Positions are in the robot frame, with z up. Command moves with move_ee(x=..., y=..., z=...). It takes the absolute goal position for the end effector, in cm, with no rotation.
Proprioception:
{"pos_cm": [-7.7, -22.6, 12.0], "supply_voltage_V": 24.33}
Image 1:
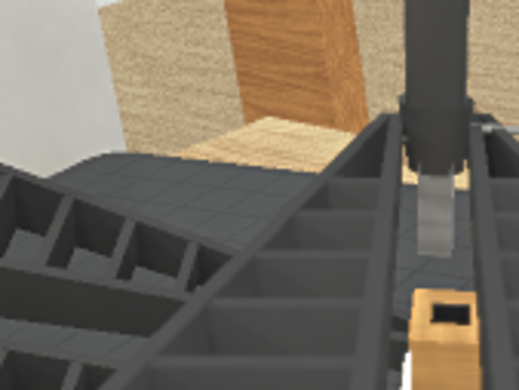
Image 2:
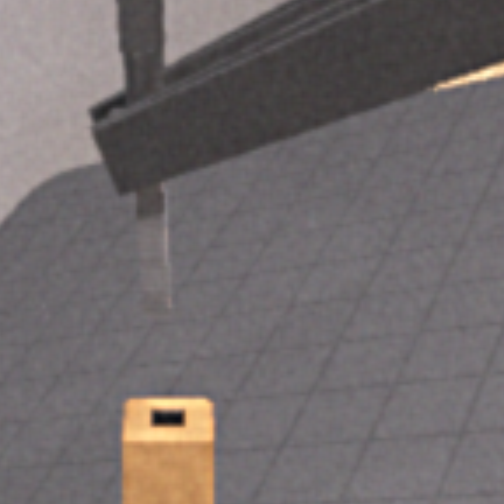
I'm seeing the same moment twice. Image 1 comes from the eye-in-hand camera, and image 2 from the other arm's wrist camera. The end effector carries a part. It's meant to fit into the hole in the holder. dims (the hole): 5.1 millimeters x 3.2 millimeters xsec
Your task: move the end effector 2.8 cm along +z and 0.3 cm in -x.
move_ee(x=-8.0, y=-22.6, z=14.8)
